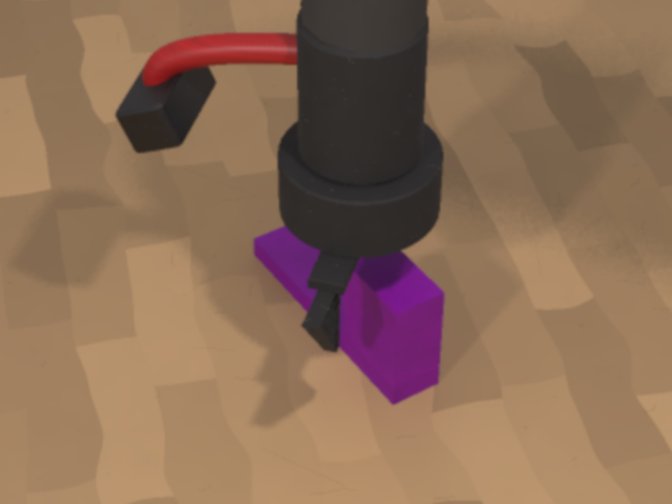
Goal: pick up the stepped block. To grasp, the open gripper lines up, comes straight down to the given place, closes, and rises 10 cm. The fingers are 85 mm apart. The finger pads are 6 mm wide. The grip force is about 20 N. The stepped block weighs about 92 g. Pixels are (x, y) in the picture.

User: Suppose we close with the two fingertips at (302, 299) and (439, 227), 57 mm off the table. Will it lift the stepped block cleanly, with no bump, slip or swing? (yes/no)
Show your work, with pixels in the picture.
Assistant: Way in: clear.
The fingers overlap it by 5 mm from their tips.
Width at the pads: 27 mm
Once gripped, the pads press on it about 5° from head-on.
Weight: about 92 g
Center of mass: (370, 311), 1 mm horizontally from the middle of where it's gripped
The pads can hold that.
Answer: yes
